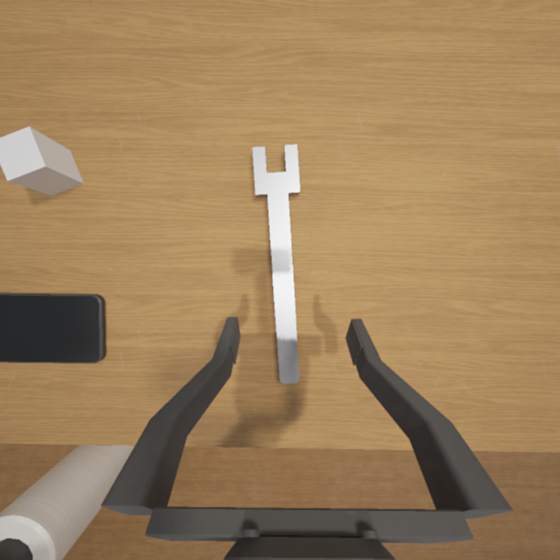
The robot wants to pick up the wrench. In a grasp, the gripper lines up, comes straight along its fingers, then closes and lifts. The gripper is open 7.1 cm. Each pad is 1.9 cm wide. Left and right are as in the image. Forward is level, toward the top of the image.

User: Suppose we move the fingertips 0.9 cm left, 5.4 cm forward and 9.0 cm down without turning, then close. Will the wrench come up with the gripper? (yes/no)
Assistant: yes
